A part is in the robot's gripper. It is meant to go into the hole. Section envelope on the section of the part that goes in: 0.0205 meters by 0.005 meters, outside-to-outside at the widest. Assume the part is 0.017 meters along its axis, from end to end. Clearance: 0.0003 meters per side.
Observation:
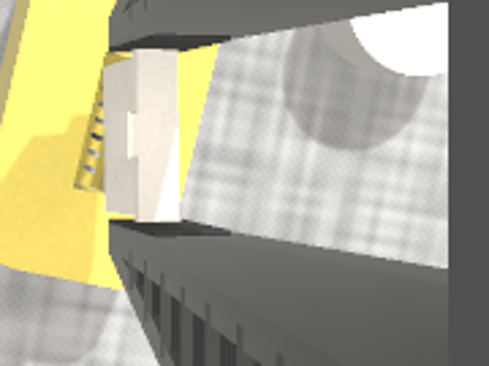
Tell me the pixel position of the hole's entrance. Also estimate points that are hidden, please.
[106, 123]

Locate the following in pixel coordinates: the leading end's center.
[120, 139]

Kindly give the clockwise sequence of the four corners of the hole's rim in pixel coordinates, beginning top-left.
[105, 51], [140, 59], [107, 195], [72, 188]

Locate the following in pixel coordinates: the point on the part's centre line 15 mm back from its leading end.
[153, 135]

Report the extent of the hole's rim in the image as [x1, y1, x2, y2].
[72, 51, 140, 195]

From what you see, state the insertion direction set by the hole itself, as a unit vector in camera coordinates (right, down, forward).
[-0.18, -0.11, 0.98]

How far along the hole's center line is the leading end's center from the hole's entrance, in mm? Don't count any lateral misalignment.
Hard to tell from nearly end-on: about 0 to 16 mm. A side view would settle it.

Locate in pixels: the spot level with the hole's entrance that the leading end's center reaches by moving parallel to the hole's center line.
[108, 133]

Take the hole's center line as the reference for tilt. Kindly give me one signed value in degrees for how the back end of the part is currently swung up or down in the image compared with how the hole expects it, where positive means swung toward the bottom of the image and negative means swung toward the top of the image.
-8°

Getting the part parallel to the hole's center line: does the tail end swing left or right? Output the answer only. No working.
left

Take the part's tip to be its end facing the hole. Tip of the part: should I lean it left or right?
Right.

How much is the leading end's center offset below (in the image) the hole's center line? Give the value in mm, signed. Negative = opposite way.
+1.5

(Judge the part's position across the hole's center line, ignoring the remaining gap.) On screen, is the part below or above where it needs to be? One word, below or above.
below

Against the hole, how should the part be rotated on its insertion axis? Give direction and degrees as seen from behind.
Clockwise 12°

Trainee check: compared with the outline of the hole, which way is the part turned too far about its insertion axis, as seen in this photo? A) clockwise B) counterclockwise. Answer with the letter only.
B

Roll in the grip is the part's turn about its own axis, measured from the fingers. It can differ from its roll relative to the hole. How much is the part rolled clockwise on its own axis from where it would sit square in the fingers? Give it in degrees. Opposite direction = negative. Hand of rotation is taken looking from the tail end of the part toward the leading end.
0
